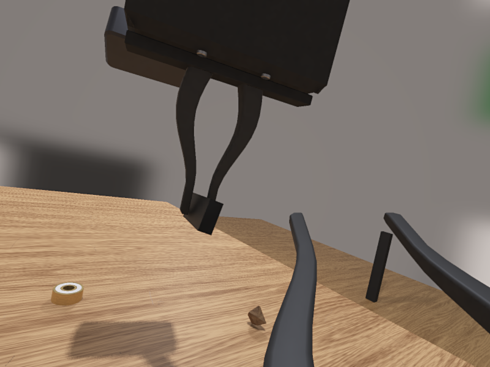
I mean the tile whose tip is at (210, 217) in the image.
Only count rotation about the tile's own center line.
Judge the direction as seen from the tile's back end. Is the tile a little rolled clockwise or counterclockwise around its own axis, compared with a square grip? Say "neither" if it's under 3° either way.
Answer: counterclockwise
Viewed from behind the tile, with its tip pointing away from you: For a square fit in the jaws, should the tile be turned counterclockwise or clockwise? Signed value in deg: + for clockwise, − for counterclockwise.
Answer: 11
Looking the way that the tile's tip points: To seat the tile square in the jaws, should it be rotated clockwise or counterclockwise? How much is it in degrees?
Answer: 11° clockwise
